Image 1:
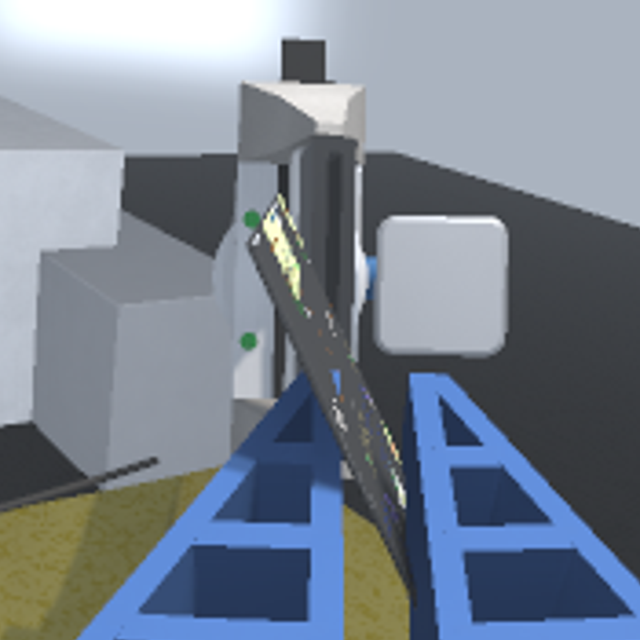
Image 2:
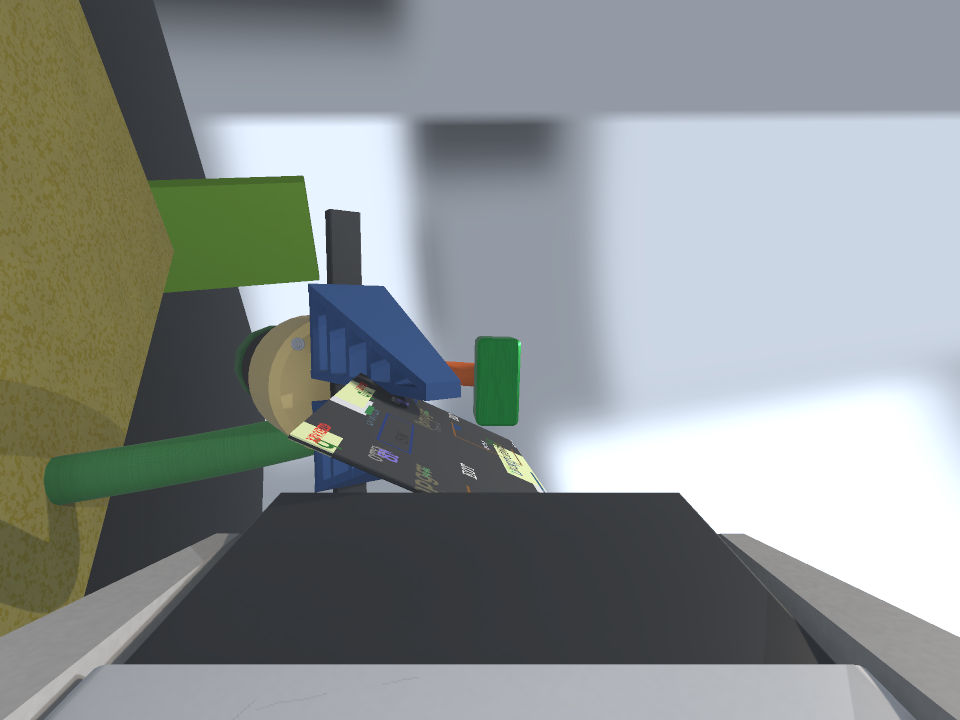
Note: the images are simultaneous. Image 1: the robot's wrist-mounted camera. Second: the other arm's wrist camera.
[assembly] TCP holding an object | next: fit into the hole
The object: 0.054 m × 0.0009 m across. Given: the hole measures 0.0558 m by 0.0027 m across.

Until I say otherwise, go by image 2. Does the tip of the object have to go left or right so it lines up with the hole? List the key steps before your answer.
Tip at x=449, y=504, hole at x=479, y=518
Gap along the axis ≈ 2.6 mm
Pushed straight in, it lands at x=448, y=512
Its miss has a component of 32.2 px left
Scale that way ≈ 6.5 px/mm
Offset = 32.2 / 6.5 = 5.0 mm
Answer: right

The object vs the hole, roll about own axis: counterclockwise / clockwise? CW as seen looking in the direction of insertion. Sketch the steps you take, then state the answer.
Across its tip, its midline runs from x=296, y=440 to x=589, y=564
Matched to the hole, that would run from x=282, y=512 to x=605, y=498
So it's rolled about 26° counterclockwise
Answer: counterclockwise

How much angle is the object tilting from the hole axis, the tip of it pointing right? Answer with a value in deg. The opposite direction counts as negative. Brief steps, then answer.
Tip at x=449, y=504
50 mm back along its center line: x=440, y=433
If it were straight, that would be at x=460, y=418
The difference has a component of 19.4 px left
At about 3.92 px/mm, that's 19.4 / 3.92 = 4.9 mm
Its tail end leans asin(4.9 / 50) = 6° that way, so its tip points right
Answer: +6

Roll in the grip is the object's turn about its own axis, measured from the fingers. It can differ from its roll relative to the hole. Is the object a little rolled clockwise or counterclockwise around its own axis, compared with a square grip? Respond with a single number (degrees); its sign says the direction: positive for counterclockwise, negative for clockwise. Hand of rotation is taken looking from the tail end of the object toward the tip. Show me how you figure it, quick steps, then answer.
Across its tip, its midline runs from x=296, y=440 to x=589, y=564
Square in the fingers, that would run from x=282, y=512 to x=605, y=498
So it's rolled about 26° counterclockwise
Answer: +26

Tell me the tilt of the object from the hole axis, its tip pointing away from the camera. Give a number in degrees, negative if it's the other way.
-5

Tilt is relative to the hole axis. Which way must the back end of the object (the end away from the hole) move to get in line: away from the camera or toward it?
Toward it

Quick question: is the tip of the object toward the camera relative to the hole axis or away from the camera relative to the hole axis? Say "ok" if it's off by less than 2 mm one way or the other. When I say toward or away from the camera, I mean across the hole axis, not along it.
ok

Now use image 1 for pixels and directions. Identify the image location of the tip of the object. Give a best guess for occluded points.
x=337, y=327

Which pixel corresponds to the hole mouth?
x=331, y=300

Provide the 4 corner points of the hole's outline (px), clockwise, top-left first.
x=328, y=152, x=342, y=152, x=334, y=445, x=320, y=445

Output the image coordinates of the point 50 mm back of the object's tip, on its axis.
x=346, y=393

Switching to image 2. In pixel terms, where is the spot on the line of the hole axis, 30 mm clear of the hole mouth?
x=479, y=452

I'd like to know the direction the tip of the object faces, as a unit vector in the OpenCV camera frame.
[0.10, 0.08, -0.99]

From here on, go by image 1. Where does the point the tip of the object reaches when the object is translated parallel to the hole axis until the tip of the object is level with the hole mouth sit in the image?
x=336, y=326

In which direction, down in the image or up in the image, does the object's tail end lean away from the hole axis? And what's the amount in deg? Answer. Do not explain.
down, 6°

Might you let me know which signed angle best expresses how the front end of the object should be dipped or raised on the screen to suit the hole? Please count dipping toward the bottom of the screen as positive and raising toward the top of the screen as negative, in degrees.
+6°
